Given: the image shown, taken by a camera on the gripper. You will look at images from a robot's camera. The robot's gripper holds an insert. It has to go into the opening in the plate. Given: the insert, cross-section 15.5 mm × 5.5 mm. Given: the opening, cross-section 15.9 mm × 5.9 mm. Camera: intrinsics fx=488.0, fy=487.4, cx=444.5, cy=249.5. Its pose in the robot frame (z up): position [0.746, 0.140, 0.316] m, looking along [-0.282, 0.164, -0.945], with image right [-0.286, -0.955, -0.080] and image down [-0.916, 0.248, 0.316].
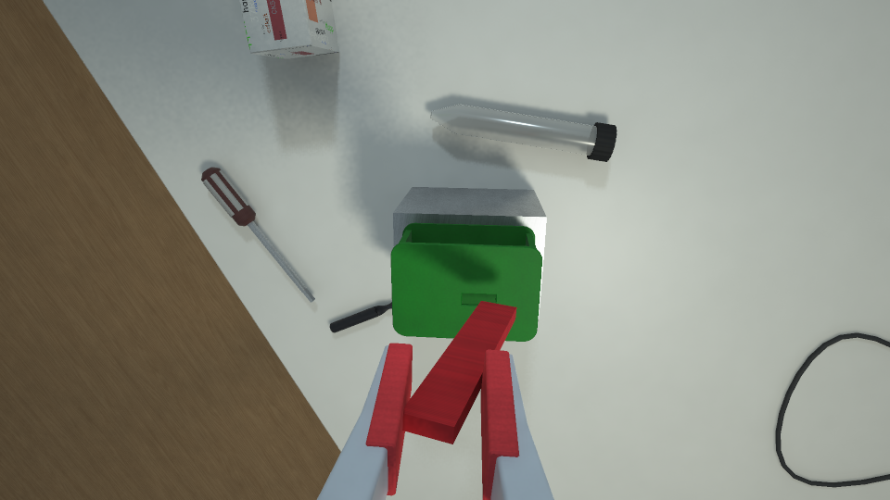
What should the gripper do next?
Swing the insert's rear end 14° right and 3° farther from the camera, pivoting on its tip. Twist it 2° counterclockwise, as seen from its rear end. Move the insert 8.6 mm left and 4.3 mm farther from the camera. Then push it straight in.
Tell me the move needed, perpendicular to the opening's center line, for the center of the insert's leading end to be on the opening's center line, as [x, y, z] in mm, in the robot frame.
[-2.0, 9.4, 0.0]
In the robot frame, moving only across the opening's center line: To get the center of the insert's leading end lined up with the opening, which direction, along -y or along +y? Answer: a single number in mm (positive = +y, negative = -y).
9.4
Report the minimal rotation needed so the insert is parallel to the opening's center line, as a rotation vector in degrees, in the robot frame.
[13, -6, 0]
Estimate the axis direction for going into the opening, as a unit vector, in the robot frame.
[0.00, 0.00, -1.00]
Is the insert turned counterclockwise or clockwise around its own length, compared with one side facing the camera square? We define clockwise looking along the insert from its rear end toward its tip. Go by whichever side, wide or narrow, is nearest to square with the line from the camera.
counterclockwise
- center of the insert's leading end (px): [498, 309]
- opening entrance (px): [478, 300]
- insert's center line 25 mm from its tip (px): [483, 334]
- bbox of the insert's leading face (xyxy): [480, 300, 516, 319]
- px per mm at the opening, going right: 2.1
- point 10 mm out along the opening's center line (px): [478, 309]
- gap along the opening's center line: 19.7 mm
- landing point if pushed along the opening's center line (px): [497, 291]
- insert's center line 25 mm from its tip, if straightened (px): [499, 338]
